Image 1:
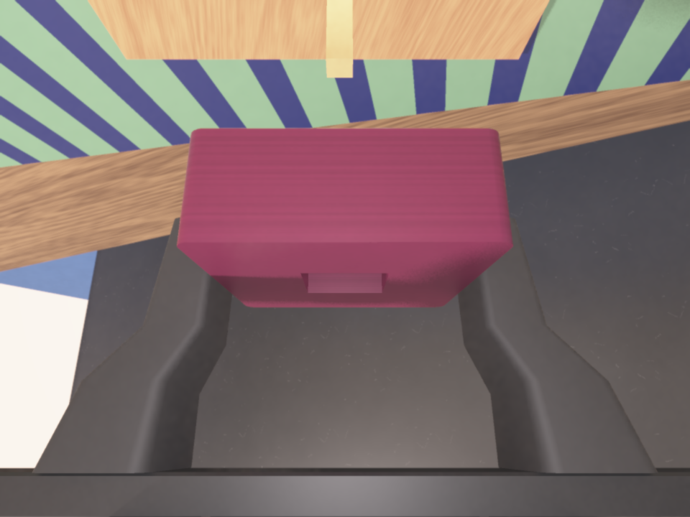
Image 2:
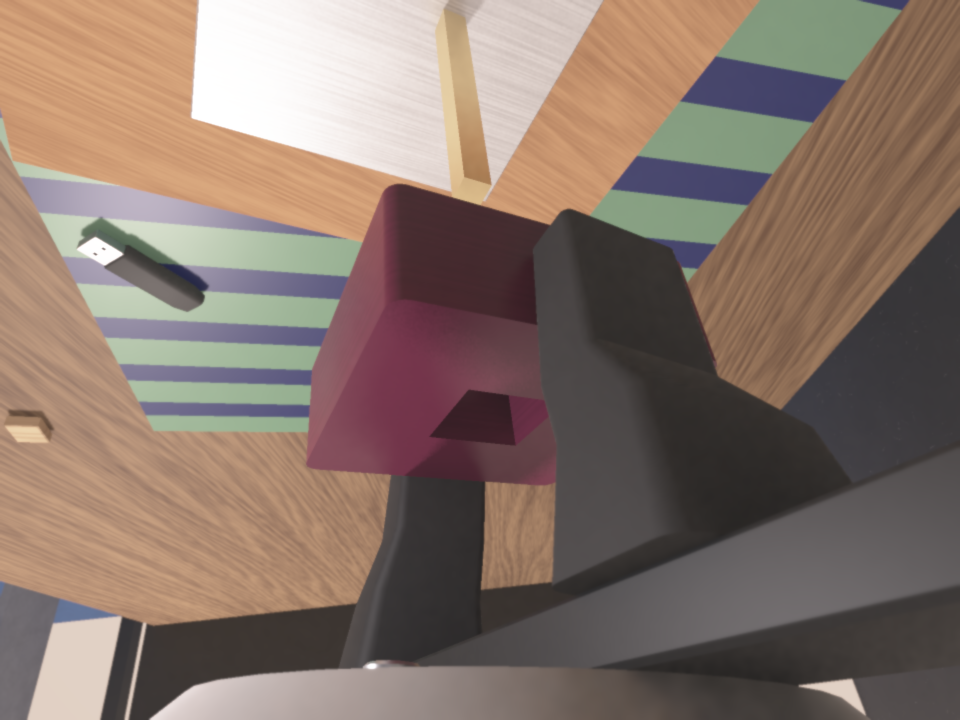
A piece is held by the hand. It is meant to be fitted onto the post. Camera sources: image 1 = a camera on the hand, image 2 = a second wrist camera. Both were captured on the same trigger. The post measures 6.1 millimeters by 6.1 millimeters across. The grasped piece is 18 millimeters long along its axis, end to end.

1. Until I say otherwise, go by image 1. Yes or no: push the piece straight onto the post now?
Yes. It's lined up and straight, so guide it straight on.
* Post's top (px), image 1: (339, 68)
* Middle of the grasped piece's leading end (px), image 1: (344, 196)
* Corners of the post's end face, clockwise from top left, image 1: (325, 58), (352, 58), (352, 77), (327, 77)
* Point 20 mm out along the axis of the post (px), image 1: (339, 143)
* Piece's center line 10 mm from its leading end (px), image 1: (344, 242)
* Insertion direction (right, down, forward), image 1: [0.00, -0.95, 0.30]
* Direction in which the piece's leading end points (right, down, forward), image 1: [0.00, -0.95, 0.30]
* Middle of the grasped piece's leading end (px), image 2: (482, 322)
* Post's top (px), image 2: (471, 192)
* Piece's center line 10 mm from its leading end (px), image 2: (488, 373)
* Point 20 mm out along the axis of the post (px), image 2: (481, 267)
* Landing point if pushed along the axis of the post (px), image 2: (465, 185)
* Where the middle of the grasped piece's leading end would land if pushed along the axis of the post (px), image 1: (344, 61)
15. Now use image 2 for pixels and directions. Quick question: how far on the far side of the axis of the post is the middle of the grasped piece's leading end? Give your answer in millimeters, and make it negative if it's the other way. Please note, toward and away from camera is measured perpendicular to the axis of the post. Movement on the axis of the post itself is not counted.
-2.1
